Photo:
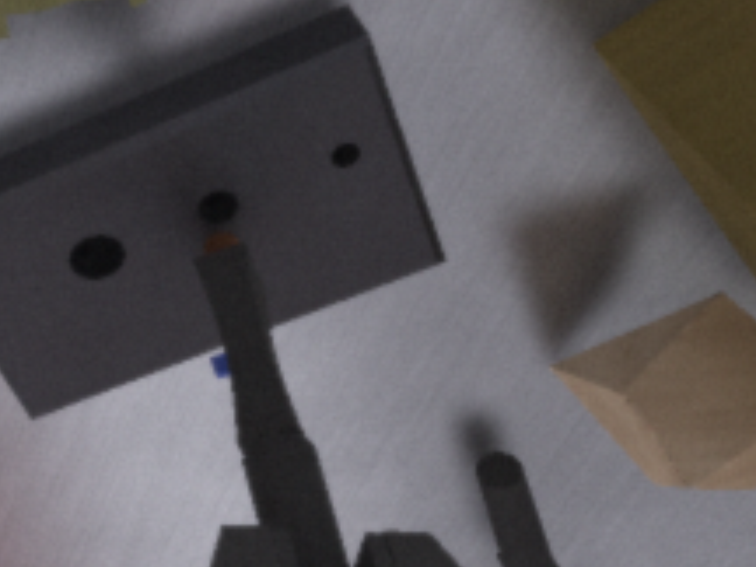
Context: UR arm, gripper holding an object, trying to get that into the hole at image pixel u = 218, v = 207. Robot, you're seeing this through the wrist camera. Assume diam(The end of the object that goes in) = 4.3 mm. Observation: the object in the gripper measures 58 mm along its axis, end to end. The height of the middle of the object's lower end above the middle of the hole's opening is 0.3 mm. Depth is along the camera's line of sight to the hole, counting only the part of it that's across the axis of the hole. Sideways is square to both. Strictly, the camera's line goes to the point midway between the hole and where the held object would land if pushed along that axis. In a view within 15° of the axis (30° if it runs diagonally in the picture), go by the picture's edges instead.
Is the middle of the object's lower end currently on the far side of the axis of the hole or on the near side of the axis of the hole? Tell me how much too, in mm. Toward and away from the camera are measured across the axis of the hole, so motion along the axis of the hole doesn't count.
far side, 5.4 mm
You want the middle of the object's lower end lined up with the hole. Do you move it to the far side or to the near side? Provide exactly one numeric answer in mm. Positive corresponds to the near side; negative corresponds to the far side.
5.4
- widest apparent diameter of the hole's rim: 43 px
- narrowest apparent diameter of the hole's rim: 32 px
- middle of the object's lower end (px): (221, 245)
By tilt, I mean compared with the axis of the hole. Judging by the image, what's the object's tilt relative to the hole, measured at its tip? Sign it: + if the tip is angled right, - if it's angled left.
4°
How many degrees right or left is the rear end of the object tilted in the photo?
4° left.
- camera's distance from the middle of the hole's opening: 15.3 cm
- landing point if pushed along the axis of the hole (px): (220, 244)
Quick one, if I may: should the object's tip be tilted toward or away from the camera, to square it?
Toward
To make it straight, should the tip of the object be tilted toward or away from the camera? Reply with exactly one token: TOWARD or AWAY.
TOWARD
